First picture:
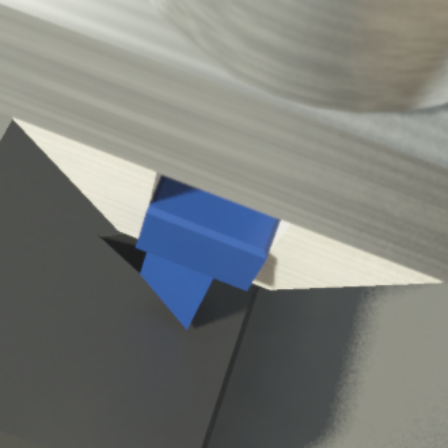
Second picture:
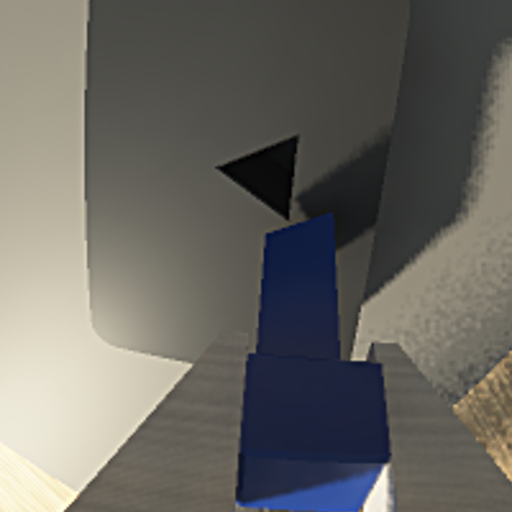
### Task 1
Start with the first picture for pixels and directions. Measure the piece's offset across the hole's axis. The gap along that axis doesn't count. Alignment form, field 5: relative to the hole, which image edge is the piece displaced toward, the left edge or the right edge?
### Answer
Right edge
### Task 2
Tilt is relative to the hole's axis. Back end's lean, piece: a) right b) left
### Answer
a
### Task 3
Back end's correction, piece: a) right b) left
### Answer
b
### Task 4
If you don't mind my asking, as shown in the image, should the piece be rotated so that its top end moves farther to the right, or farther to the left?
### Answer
Its top end should move 4° farther to the left.
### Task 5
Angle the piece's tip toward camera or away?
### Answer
toward
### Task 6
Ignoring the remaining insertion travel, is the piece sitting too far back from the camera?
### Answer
No.
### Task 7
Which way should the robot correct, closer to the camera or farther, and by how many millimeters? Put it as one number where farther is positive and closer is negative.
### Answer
+13.5 mm
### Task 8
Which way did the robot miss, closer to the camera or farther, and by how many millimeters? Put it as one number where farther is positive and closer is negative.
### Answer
-13.5 mm
